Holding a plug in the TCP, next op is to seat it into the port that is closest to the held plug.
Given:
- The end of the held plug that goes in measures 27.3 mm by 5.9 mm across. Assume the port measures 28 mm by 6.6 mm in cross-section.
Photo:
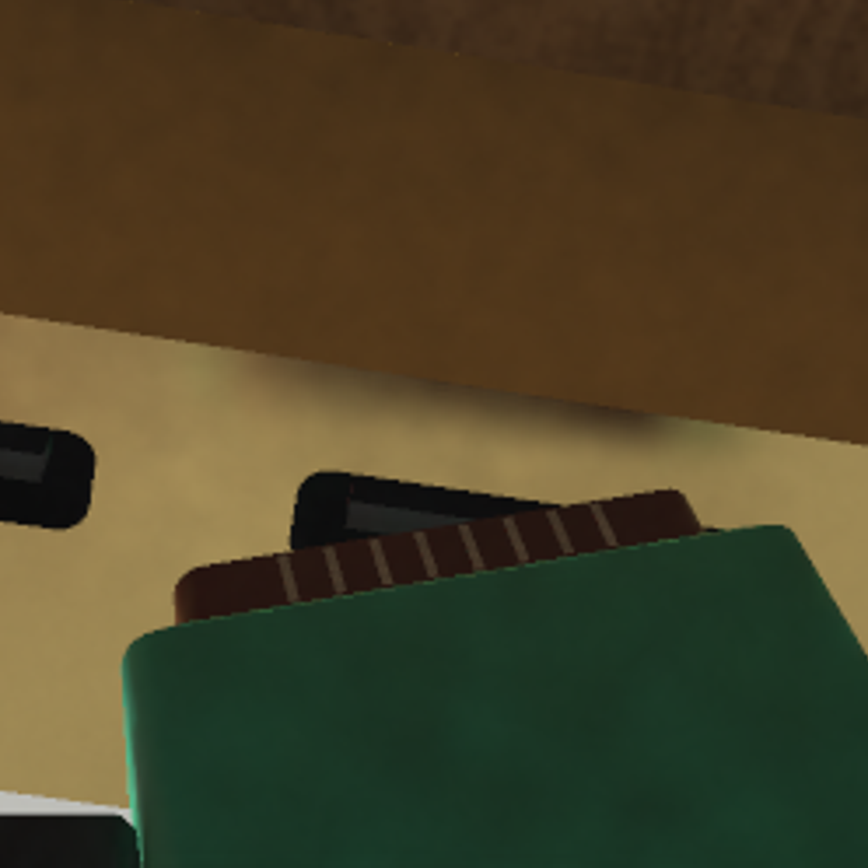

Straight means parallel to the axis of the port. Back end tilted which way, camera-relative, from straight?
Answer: Away from the camera.

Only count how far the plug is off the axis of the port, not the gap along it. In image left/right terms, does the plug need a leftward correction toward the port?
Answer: No

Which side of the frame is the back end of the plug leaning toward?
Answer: Right

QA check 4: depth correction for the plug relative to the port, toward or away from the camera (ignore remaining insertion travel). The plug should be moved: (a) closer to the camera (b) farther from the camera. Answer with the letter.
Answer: b

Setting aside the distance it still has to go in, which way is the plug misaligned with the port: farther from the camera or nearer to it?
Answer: Nearer

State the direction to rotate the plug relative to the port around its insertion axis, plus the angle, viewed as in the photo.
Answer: clockwise, 9°

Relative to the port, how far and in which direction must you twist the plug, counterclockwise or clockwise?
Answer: Twist it 9° clockwise.
